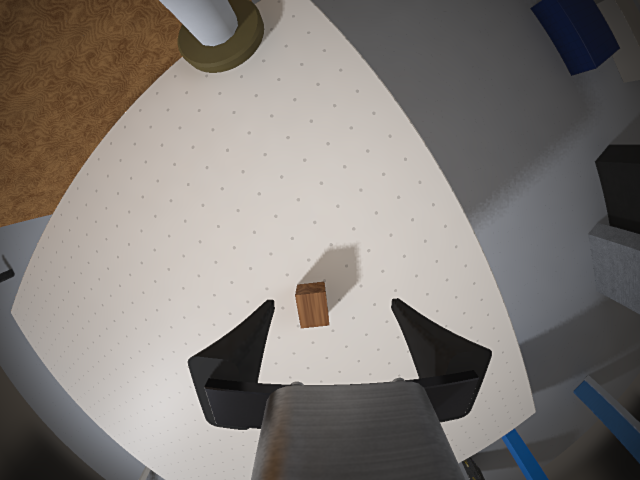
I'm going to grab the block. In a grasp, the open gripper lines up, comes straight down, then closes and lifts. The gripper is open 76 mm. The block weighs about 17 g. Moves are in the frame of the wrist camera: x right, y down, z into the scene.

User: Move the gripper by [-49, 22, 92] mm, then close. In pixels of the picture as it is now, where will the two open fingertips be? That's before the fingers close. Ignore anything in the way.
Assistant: [241, 303] and [317, 305]

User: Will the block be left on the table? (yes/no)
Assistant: yes
